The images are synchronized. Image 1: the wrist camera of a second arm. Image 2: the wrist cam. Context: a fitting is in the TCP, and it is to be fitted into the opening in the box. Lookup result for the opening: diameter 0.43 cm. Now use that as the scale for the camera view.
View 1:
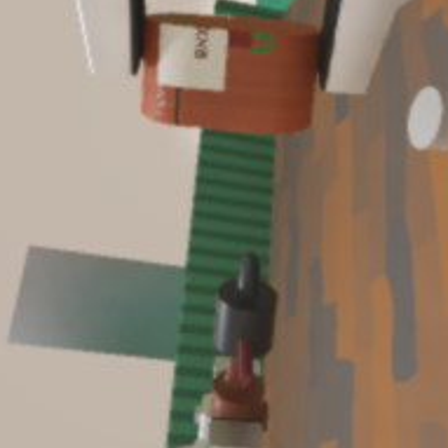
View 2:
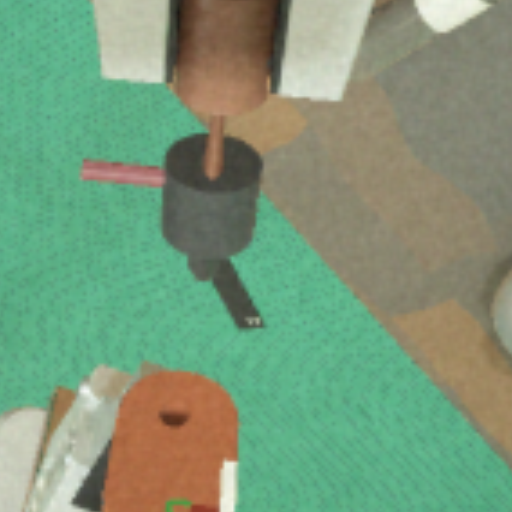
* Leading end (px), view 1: [251, 254]
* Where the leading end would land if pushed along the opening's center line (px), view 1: [264, 116]
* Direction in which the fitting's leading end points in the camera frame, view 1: [0.08, -0.97, -0.25]
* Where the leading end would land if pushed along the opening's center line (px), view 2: [188, 414]
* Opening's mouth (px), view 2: [174, 414]
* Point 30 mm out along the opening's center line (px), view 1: [248, 273]
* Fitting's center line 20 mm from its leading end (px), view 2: [214, 151]
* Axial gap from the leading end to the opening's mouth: 27.1 mm
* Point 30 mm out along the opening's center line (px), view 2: [187, 259]
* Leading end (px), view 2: [202, 276]
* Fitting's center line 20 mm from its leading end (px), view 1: [242, 347]
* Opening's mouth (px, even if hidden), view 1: [263, 119]
